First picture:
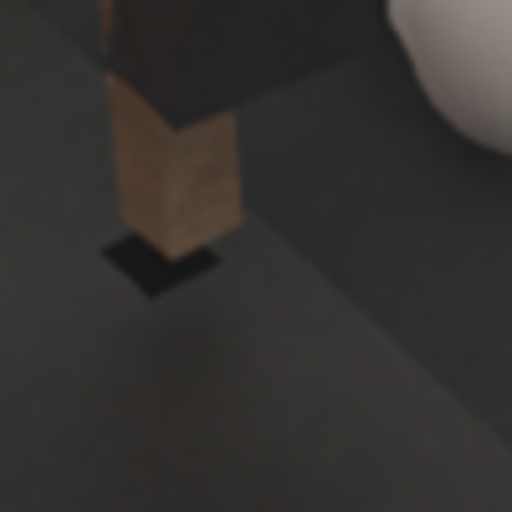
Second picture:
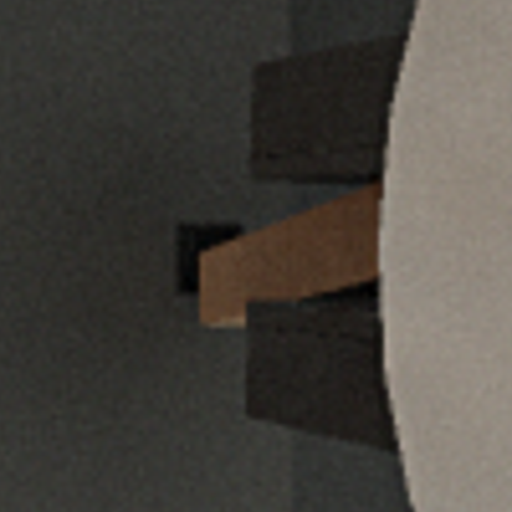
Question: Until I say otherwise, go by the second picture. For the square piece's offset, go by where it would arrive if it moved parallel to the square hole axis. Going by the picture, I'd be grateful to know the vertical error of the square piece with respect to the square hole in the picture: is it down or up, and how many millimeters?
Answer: Down, 3.9 mm
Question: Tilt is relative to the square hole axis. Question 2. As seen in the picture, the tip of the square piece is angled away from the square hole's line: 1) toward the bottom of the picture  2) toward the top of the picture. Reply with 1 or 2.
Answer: 1
